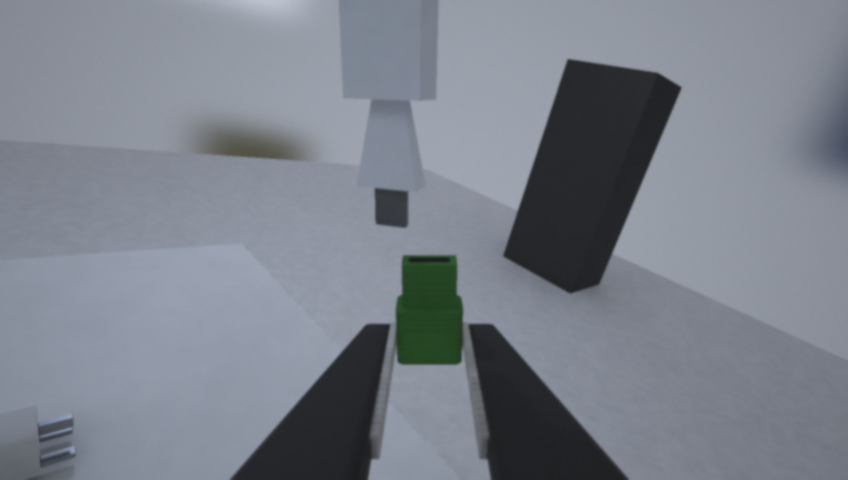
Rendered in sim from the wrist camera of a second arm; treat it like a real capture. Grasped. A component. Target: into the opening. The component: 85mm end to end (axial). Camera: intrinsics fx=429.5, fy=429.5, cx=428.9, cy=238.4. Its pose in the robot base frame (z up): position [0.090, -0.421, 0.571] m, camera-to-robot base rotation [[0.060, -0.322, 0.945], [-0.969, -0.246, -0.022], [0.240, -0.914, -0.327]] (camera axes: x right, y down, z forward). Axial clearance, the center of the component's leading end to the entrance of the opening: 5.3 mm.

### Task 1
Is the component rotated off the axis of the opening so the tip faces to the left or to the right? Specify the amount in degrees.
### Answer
1 deg left

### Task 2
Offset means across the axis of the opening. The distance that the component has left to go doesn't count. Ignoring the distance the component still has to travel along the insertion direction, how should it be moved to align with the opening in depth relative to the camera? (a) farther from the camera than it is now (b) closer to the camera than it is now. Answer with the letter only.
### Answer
b

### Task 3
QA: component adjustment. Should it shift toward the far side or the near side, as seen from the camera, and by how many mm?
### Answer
Near side, 8.8 mm

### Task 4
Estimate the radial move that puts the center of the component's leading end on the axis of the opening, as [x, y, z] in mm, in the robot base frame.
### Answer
[-7.8, -9.0, 2.2]

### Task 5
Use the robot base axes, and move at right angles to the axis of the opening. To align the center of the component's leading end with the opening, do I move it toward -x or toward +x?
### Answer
-x

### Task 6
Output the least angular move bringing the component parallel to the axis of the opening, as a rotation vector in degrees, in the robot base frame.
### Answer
[-1, 1, 0]

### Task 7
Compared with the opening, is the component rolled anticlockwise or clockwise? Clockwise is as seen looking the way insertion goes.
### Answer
Clockwise

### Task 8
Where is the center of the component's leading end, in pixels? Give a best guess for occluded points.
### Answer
(391, 225)

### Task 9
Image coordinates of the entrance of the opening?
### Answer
(429, 259)

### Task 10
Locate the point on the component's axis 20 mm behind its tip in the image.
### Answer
(391, 137)

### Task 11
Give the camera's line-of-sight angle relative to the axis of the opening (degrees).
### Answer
68

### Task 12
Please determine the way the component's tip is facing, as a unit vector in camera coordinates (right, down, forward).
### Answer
[-0.02, 0.94, 0.33]

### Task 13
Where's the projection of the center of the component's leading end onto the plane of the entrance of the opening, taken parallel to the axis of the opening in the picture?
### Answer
(392, 246)

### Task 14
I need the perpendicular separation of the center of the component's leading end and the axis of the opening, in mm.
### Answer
12.1
